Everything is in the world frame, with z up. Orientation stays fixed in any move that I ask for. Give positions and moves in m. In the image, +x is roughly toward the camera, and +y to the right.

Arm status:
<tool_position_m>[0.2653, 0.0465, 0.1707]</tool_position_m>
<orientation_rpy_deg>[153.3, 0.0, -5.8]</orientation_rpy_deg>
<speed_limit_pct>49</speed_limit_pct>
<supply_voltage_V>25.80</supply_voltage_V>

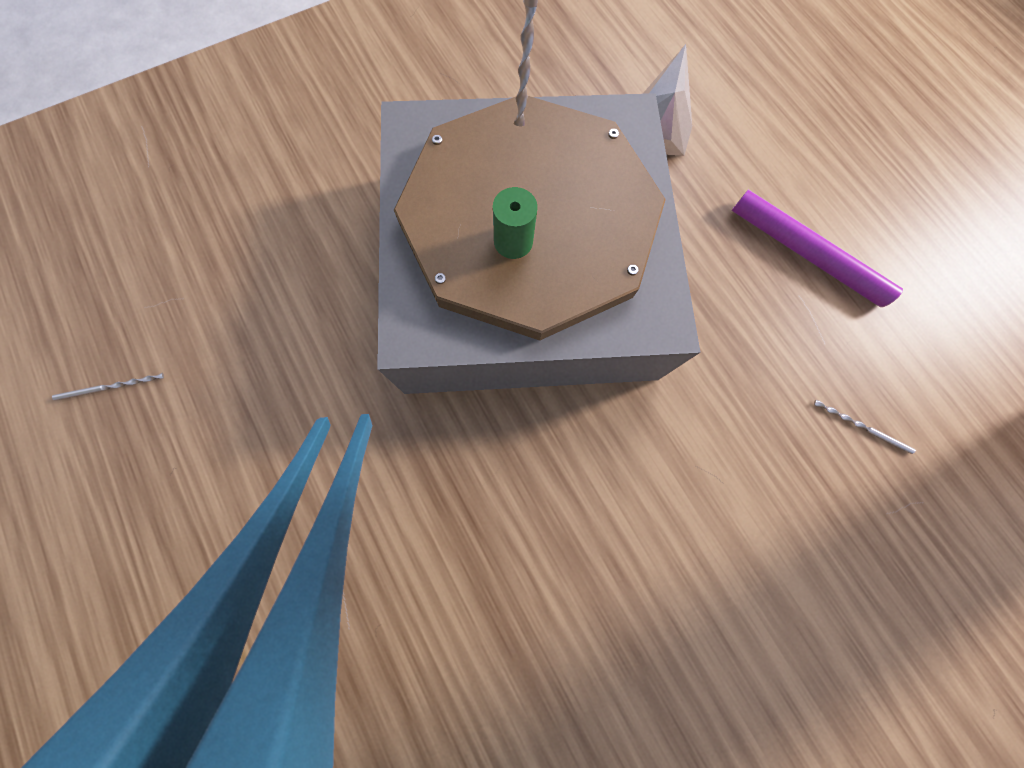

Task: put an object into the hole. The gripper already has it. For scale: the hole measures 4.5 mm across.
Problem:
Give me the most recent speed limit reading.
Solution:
49%

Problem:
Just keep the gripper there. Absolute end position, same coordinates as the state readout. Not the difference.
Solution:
[0.2653, 0.0465, 0.1707]

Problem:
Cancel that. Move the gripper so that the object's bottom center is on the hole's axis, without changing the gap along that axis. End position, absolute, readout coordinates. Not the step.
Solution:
[0.2634, 0.0467, 0.1707]
